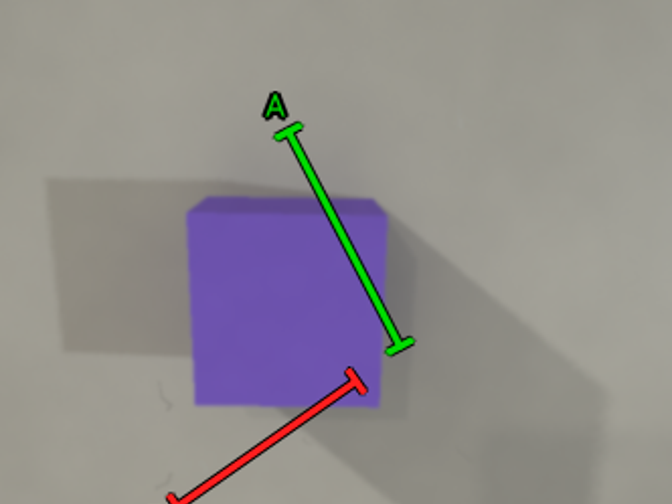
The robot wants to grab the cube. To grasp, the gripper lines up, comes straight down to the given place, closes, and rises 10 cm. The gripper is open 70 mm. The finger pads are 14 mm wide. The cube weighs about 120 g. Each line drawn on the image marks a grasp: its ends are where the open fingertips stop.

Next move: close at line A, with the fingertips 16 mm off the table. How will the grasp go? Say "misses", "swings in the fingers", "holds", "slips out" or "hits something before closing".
hits something before closing
